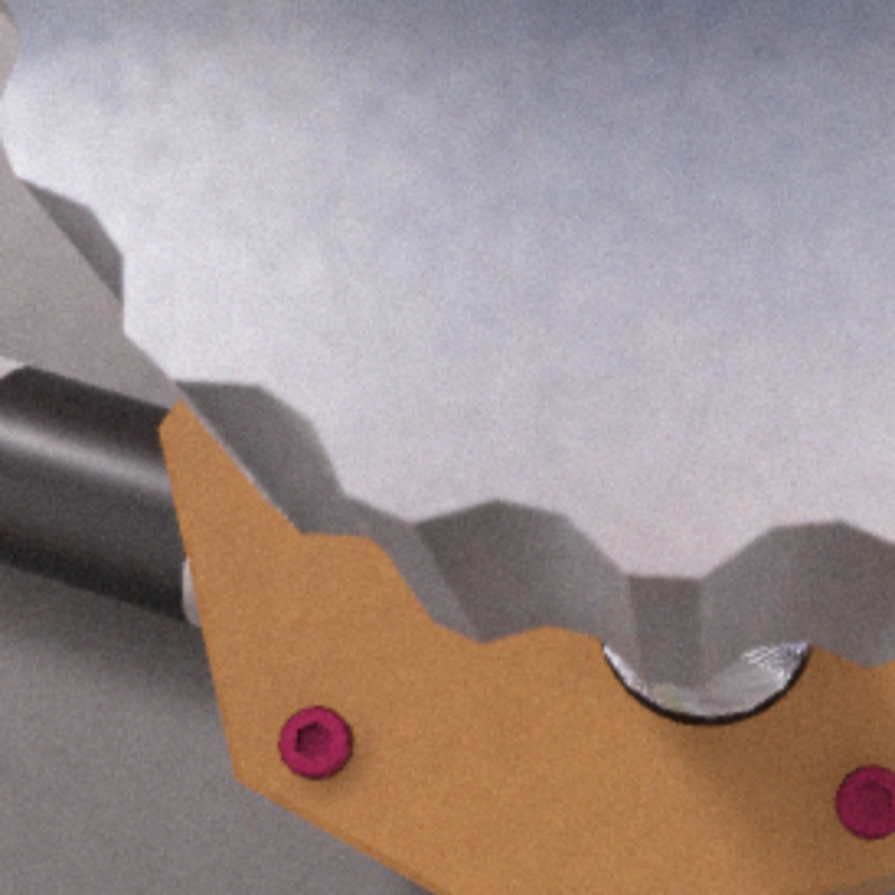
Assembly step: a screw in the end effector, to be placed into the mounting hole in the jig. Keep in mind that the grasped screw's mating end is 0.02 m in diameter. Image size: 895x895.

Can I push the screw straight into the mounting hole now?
Yes. It's lined up and straight, so guide it straight in.
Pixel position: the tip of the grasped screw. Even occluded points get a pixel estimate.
(707, 613)
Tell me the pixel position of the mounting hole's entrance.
(707, 617)
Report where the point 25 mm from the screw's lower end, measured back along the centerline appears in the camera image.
(708, 543)
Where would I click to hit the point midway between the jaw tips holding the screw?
(712, 327)
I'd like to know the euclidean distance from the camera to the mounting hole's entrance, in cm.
16.5 cm
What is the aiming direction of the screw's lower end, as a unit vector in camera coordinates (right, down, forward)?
[-0.01, 0.28, 0.96]
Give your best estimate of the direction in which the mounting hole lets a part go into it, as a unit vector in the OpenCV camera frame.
[0.00, 0.28, 0.96]
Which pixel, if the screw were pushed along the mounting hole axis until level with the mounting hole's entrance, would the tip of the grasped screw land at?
(707, 617)
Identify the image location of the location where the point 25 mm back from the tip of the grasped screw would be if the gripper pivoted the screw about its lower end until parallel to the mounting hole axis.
(706, 545)
